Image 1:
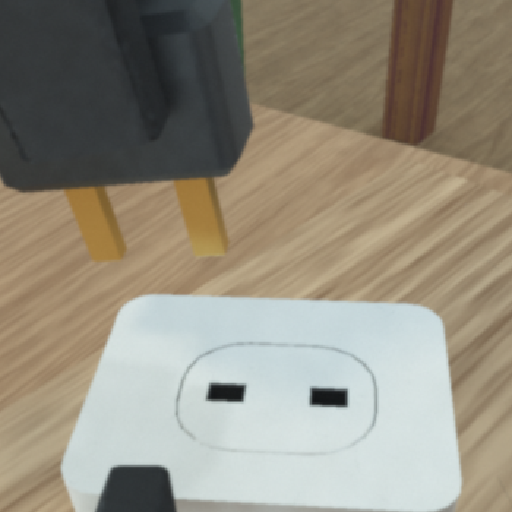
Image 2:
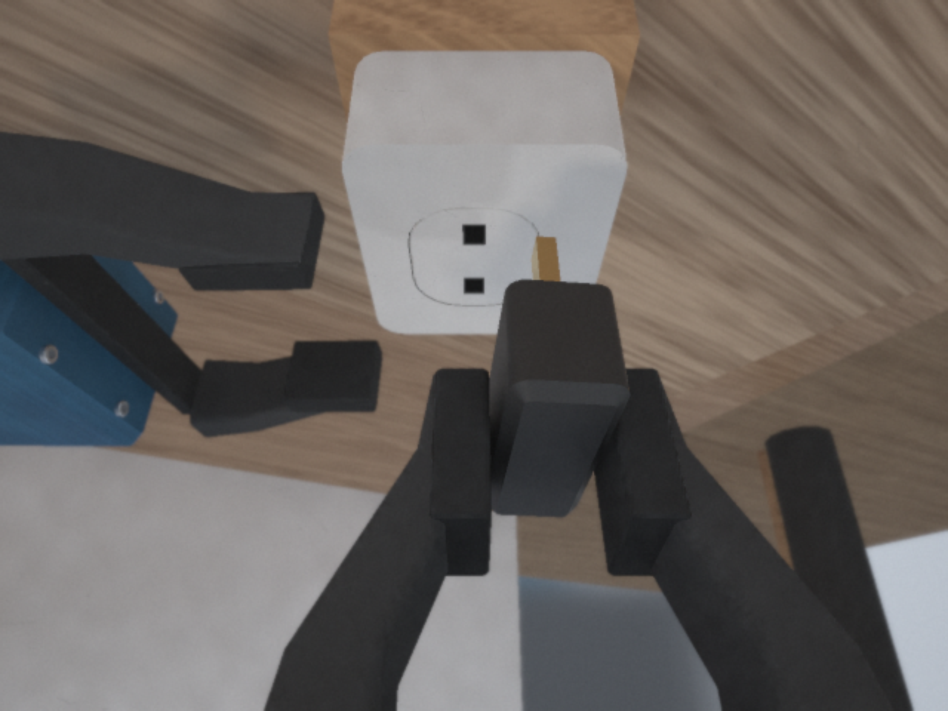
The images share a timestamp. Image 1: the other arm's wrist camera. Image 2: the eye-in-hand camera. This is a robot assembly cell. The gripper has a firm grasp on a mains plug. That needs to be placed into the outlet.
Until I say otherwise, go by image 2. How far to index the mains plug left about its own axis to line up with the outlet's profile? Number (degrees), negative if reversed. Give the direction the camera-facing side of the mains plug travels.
+5

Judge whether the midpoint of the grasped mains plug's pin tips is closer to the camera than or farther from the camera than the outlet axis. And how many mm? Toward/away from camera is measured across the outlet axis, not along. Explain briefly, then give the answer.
Image 2: leading end at (534, 284), outlet at (474, 262)
Image 1: leading end at (160, 254), outlet at (277, 394)
Let g be the gap along the axis, d the offset away from image 2's camera, and s the offset to the right in image 2
s ≈ 14.3 mm
In image 2 it looks 4.9 mm out along the axis: 0.79 g + 0.61 d - 0.03 s = 4.9
In image 1 it looks -23.0 mm across the axis (right is positive): 1.0 d + 0.04 s = -23.0
Solving: g = 24.9 mm, d = -23.6 mm
Answer: Closer, 23.6 mm

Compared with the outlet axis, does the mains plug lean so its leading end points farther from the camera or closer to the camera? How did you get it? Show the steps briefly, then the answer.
If it were straight, the mains plug would be seen about 55° from end-on
It's seen about 46° from end-on
Its rear end leans 55 - 46 = 9° closer to the camera, so its leading end points farther from the camera
Answer: Farther

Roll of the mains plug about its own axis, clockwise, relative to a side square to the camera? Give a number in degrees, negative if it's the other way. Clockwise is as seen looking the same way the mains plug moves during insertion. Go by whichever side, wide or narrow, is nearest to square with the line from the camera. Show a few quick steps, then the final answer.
Across its leading end, its midline runs from (525, 284) to (543, 285)
Square to the camera, that would run from (525, 285) to (543, 283)
So it's rolled about 12° clockwise
Answer: +12

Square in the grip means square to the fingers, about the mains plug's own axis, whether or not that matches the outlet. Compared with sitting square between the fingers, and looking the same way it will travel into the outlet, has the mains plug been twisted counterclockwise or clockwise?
clockwise

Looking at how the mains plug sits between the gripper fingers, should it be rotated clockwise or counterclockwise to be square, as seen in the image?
Counterclockwise

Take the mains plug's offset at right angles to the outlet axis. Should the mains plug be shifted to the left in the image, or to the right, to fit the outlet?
It should be shifted to the left.

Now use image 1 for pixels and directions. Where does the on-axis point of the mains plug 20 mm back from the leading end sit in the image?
(129, 159)

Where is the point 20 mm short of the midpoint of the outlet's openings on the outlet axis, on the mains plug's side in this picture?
(275, 318)

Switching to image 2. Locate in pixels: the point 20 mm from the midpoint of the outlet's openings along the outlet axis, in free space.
(474, 325)

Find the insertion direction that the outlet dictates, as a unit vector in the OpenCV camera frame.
[0.00, -0.87, 0.49]

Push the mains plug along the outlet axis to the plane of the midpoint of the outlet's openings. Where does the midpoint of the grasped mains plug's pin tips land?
(529, 198)

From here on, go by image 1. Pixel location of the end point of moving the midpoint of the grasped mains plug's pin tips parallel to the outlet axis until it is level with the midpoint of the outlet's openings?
(175, 350)

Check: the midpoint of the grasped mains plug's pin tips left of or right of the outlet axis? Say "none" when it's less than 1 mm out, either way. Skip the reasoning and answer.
Left

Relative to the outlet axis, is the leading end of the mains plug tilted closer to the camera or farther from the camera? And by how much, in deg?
Closer, 2°

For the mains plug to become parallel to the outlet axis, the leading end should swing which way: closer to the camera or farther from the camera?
Farther
